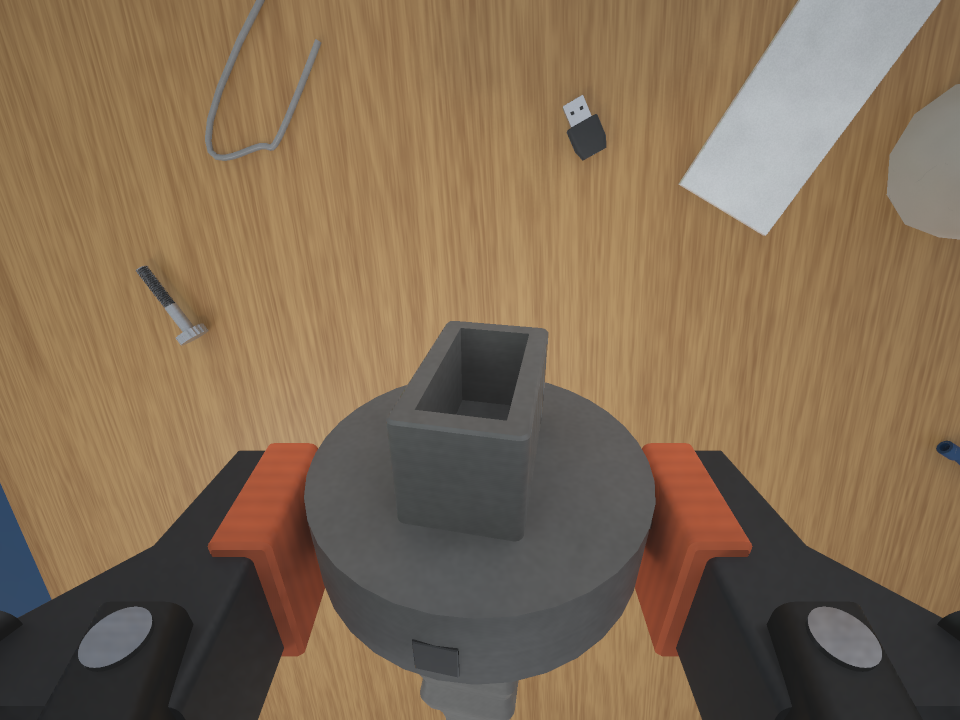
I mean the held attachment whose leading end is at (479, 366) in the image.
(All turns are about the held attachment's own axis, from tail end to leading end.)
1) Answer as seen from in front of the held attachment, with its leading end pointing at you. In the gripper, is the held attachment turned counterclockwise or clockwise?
clockwise
